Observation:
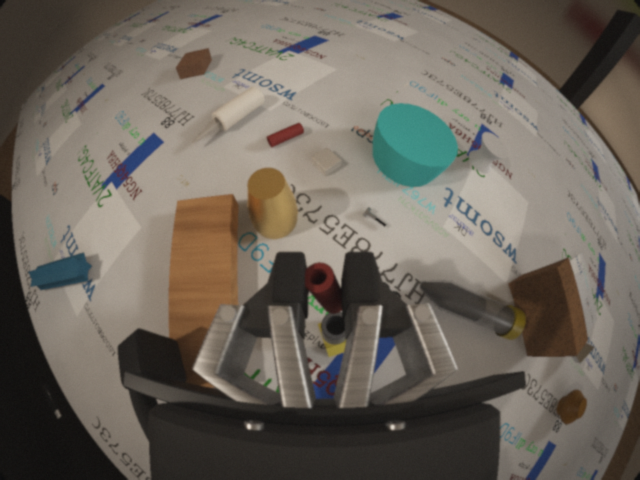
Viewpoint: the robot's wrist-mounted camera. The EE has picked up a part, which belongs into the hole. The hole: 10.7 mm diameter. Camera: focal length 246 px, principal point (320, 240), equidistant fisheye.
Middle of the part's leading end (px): (333, 302)
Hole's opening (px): (336, 325)
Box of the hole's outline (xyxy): [325, 315, 346, 335]
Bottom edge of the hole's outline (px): (336, 335)
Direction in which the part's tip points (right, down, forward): [0.22, 0.50, 0.84]
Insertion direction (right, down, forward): [0.02, 0.54, 0.84]
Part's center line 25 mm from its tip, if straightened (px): (336, 277)
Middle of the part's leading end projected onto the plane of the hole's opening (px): (332, 318)
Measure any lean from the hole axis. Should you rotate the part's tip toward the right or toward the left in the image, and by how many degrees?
Toward the left, 11.8°
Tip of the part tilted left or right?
Right
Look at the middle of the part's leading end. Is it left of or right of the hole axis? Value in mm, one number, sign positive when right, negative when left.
-2.0
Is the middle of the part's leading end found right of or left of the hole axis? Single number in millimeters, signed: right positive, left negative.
-2.0
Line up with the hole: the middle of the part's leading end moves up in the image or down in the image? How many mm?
Down, 3.4 mm
